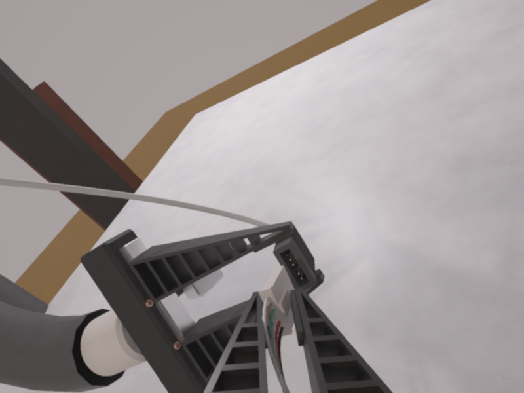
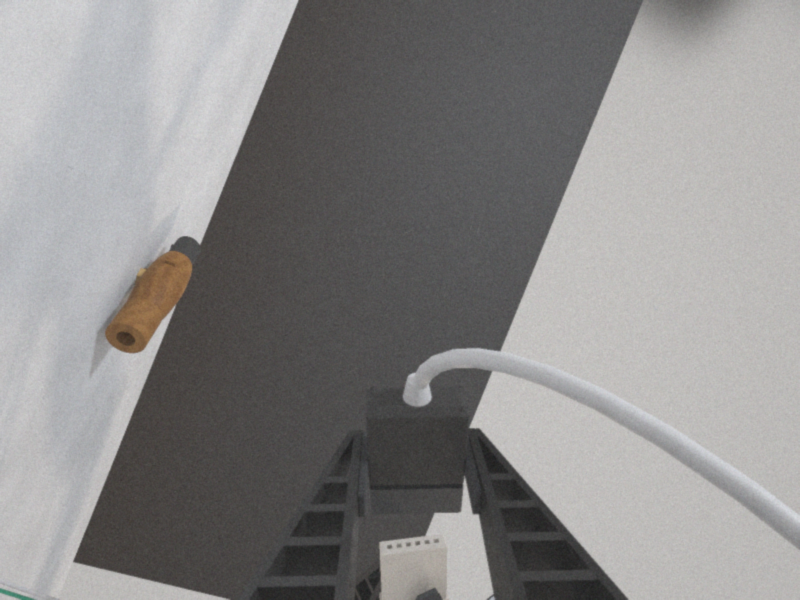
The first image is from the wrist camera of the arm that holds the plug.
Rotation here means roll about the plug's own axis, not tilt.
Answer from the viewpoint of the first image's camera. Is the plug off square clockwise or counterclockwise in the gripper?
counterclockwise

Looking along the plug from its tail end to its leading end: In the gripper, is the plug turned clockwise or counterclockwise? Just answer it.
counterclockwise

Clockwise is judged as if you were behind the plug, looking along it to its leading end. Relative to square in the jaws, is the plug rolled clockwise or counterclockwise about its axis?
counterclockwise

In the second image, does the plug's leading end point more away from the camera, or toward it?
toward
